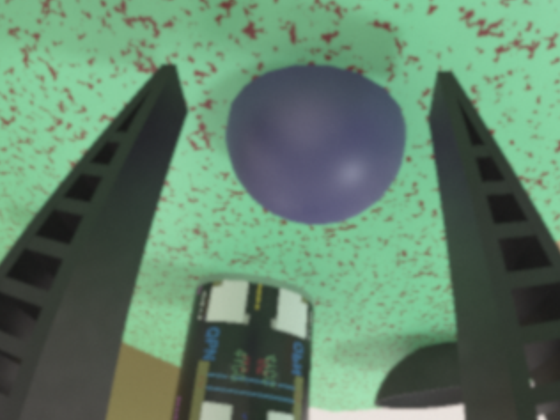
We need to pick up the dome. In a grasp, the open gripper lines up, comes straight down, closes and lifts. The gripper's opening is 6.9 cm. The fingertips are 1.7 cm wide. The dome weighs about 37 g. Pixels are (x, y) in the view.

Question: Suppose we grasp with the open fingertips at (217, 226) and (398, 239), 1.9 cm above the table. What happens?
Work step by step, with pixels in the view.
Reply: Way in: clear.
Between the pads: nothing. They close 0.4 cm to the side of it.
Answer: The fingers miss it, and close on air.
